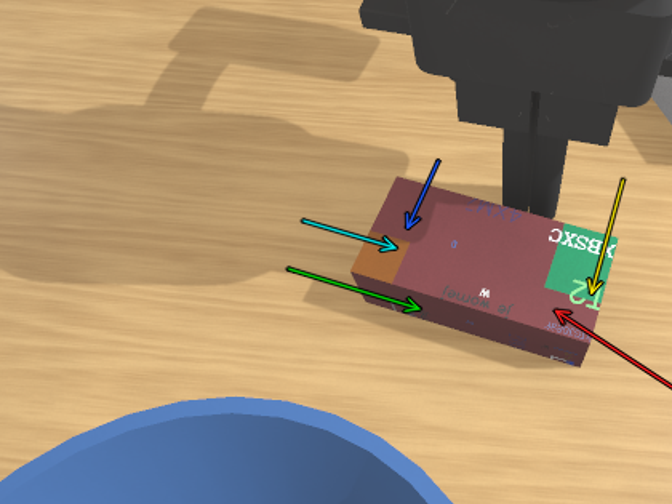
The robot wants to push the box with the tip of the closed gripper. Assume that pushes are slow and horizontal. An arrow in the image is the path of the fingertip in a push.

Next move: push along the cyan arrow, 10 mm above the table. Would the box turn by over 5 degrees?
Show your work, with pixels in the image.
The push goes from (303, 220) to (395, 247).
In the image, it goes mostly right.
The center of mass is at (487, 271).
The push's line passes through the center of mass.
Pushing right, through the center of mass, slides it with almost no turn.
Answer: No.
